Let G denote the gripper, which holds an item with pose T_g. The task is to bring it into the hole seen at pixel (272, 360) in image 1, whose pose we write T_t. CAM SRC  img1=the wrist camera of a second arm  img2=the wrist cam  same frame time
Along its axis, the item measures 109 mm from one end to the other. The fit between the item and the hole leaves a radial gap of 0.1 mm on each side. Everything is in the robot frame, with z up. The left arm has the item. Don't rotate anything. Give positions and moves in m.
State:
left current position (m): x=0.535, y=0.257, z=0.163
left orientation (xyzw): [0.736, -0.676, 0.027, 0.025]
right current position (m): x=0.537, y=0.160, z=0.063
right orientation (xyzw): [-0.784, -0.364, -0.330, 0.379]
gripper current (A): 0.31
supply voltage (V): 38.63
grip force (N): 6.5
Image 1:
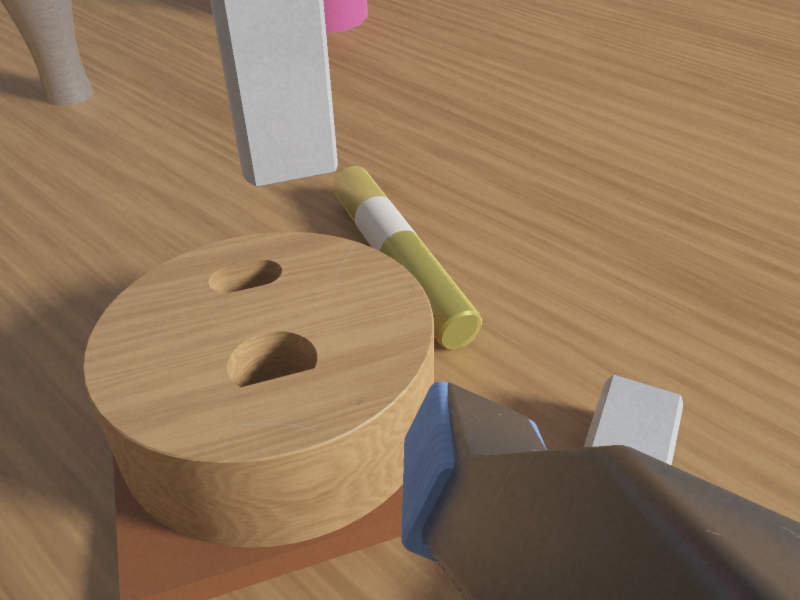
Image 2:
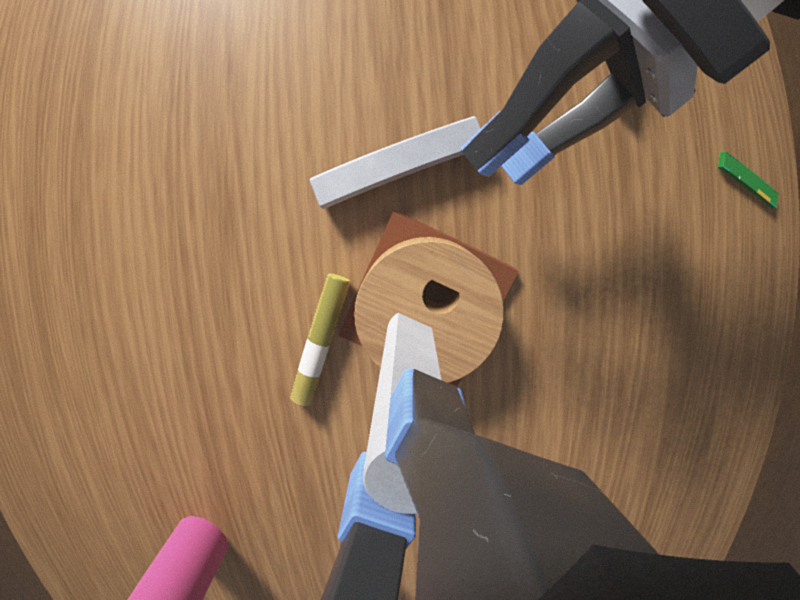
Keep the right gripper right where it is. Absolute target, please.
x=0.537, y=0.160, z=0.063

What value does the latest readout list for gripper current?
0.31 A
